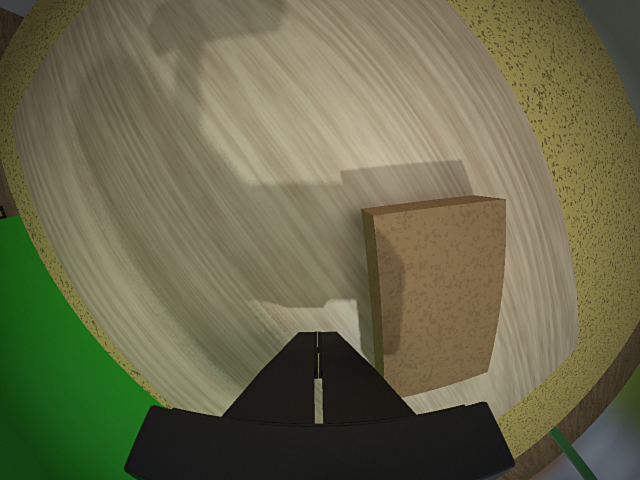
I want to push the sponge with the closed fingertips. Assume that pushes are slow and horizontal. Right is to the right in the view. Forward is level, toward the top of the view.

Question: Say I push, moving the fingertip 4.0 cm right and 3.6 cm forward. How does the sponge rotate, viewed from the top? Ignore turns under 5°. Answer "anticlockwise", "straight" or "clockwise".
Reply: clockwise

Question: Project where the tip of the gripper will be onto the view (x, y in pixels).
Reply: (405, 263)

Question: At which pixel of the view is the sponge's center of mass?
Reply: (436, 301)

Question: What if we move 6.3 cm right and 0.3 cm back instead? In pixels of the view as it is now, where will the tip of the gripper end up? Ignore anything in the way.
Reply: (437, 331)

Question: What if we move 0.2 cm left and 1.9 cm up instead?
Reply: (312, 358)

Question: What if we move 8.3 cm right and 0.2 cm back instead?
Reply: (468, 326)
